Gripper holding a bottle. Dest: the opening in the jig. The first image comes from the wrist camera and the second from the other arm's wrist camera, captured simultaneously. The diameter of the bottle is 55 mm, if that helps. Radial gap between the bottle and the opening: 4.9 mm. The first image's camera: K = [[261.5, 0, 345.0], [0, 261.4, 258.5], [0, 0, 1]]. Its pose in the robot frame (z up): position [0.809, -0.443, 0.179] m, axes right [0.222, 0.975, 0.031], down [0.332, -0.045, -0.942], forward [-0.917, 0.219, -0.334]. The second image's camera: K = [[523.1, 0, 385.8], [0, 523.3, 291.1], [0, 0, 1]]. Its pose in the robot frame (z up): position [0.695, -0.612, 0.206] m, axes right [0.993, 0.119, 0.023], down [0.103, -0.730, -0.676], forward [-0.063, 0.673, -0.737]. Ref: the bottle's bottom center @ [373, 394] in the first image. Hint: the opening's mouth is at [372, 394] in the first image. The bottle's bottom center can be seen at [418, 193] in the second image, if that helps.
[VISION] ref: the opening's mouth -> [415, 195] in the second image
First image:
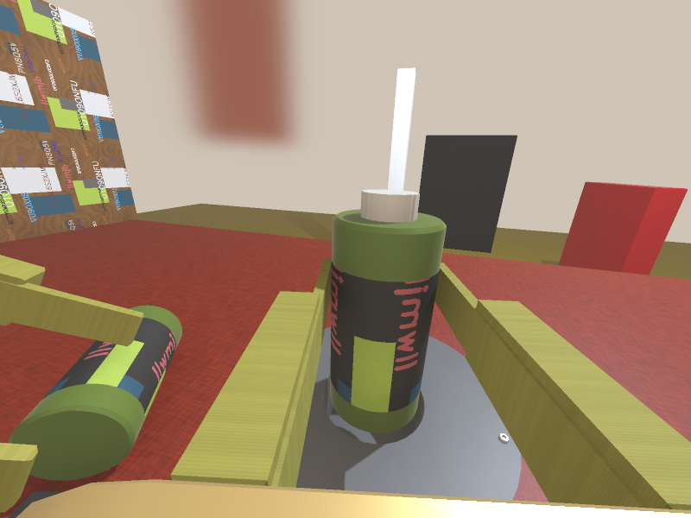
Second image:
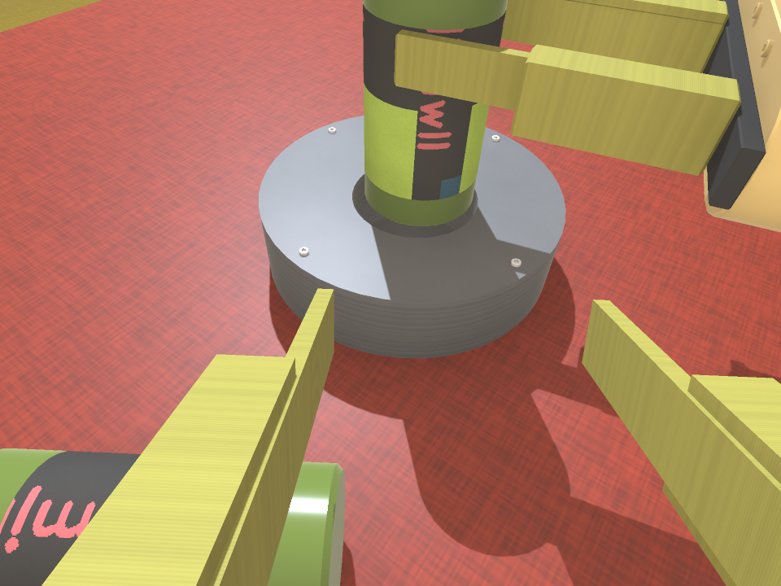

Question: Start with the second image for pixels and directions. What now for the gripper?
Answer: It's lined up and straight, so push it straight in.
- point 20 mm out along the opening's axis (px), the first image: [374, 369]
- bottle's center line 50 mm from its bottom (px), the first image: [378, 327]
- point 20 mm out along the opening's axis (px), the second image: [417, 162]
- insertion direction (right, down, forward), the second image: [-0.02, 0.68, 0.74]
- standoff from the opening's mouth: 2 mm
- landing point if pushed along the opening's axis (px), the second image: [418, 196]
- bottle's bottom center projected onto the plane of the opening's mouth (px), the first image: [372, 396]
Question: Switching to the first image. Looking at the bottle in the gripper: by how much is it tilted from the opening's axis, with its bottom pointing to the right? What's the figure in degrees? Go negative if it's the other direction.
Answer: 0
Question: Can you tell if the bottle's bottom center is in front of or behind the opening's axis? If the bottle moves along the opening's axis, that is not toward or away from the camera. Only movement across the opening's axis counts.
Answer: in front
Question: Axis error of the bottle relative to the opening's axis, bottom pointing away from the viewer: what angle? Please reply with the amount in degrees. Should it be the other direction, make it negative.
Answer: 0
